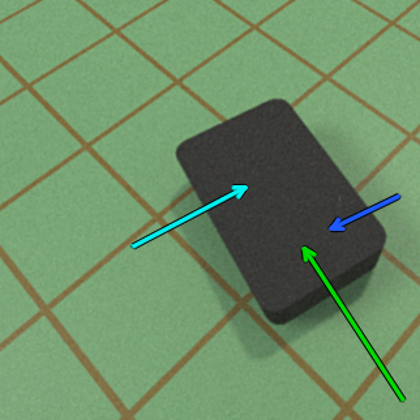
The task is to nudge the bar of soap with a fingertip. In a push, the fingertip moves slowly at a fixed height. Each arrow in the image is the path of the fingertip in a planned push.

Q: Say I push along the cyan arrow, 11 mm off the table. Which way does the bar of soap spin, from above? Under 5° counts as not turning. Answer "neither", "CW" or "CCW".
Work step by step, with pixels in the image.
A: The push goes from (133, 246) to (245, 187).
In the image, it goes mostly right.
The center of mass is at (278, 205).
The push's line passes above the center of mass.
Pushing right, above the center of mass, turns it clockwise.
Answer: CW
